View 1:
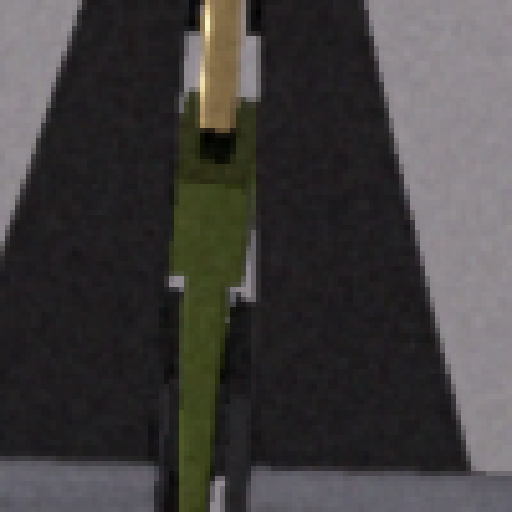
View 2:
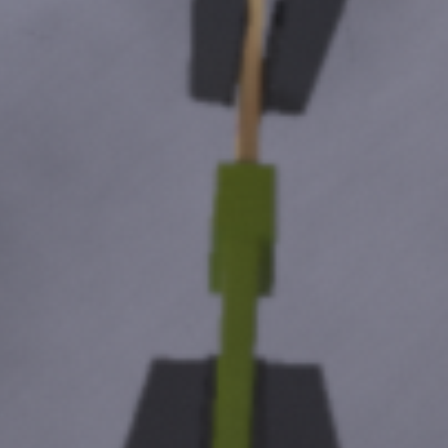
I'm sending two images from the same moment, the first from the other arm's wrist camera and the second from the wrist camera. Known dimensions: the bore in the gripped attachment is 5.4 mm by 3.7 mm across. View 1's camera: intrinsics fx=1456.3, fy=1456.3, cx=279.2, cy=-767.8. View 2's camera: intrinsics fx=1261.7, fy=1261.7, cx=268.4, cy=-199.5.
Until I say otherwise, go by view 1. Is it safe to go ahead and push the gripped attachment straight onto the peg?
Yes. It's lined up and straight, so push it straight on.

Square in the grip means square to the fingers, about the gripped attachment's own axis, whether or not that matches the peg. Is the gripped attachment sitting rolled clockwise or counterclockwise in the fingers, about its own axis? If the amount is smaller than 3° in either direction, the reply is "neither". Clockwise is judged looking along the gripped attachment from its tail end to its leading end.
neither
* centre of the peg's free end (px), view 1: (219, 105)
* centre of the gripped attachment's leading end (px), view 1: (218, 136)
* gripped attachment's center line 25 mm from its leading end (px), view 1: (207, 310)
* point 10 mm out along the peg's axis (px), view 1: (216, 179)
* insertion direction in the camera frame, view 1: [0.05, -0.94, -0.34]
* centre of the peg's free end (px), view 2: (246, 174)
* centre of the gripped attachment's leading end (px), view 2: (245, 193)
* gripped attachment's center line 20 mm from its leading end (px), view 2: (240, 300)
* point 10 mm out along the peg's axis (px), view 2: (244, 222)
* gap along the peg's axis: 4.1 mm
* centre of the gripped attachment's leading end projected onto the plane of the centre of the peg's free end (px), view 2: (246, 174)
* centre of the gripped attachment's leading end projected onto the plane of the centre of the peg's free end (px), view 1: (219, 105)
